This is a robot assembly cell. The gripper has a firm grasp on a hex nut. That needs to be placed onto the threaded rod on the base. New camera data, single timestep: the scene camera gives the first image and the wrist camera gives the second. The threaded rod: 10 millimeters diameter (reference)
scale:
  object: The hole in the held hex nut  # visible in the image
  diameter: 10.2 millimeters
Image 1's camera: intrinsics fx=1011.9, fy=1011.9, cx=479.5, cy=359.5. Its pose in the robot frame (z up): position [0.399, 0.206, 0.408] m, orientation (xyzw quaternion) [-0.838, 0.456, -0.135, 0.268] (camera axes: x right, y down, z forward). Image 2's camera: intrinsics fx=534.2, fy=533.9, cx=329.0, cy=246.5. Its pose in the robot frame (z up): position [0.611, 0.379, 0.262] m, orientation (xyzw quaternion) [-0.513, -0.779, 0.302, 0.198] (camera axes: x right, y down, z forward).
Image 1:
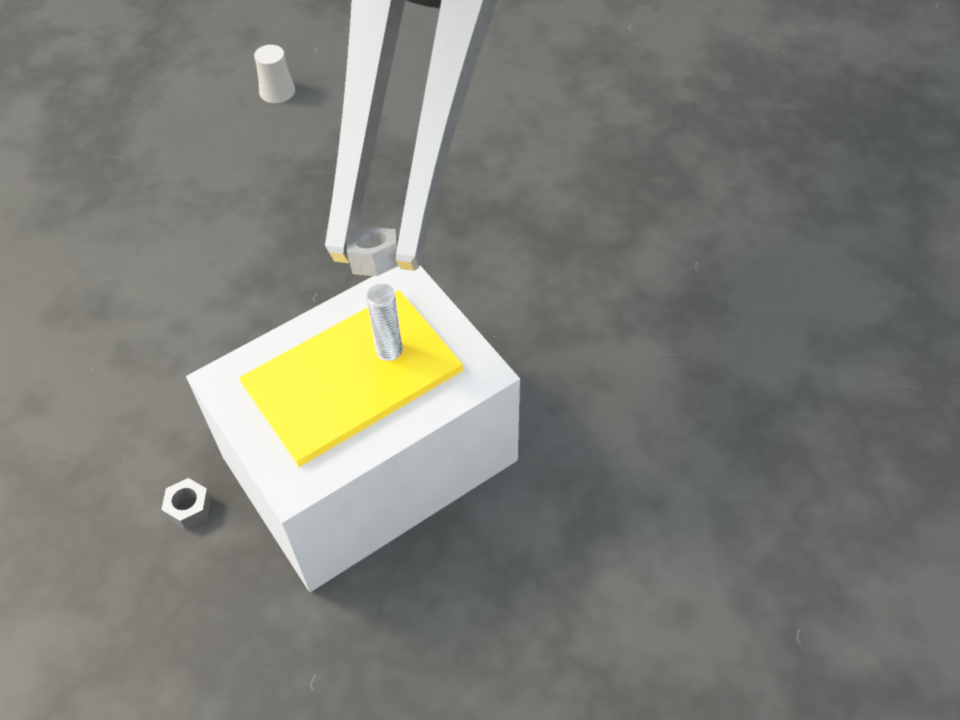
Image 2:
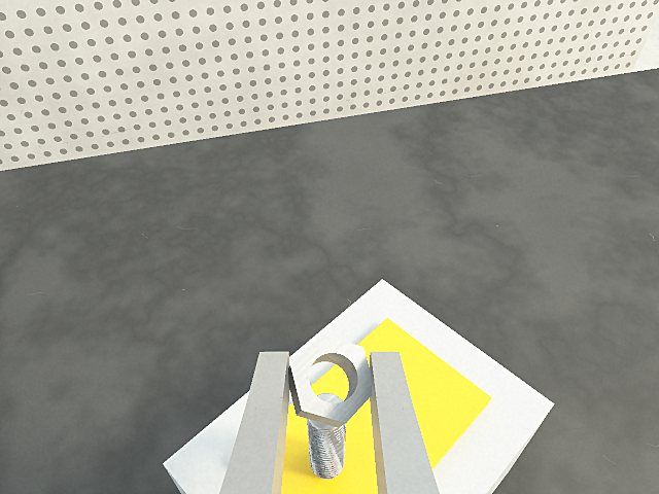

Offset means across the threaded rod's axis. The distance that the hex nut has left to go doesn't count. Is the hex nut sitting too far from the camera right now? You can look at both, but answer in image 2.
No
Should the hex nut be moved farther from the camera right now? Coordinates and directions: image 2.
Yes
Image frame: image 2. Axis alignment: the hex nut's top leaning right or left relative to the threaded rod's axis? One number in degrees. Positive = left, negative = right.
-11
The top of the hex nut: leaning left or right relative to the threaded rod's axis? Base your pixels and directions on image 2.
Right
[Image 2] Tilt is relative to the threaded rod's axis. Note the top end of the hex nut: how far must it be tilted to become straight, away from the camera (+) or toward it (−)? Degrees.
18°
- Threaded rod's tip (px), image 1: (380, 293)
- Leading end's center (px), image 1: (376, 263)
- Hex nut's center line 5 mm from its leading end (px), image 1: (373, 249)
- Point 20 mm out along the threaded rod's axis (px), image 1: (374, 255)
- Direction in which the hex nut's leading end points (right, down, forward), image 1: [0.15, 0.80, 0.58]
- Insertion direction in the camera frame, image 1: [0.02, 0.57, 0.82]
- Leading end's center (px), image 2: (326, 384)
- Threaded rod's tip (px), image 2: (326, 410)
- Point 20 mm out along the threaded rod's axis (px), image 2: (326, 368)
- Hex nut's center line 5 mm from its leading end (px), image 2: (330, 380)
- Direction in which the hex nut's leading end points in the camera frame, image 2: [-0.19, 0.41, 0.89]
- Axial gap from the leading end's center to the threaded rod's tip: 14.9 mm
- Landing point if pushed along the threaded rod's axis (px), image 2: (326, 414)
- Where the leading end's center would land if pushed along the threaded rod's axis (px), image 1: (381, 291)
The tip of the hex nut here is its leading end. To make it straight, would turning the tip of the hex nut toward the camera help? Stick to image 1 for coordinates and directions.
No
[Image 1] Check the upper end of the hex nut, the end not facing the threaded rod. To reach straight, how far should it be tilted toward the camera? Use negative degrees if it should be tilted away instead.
20°
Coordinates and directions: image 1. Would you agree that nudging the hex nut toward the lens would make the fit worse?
No
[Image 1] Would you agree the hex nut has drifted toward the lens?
No
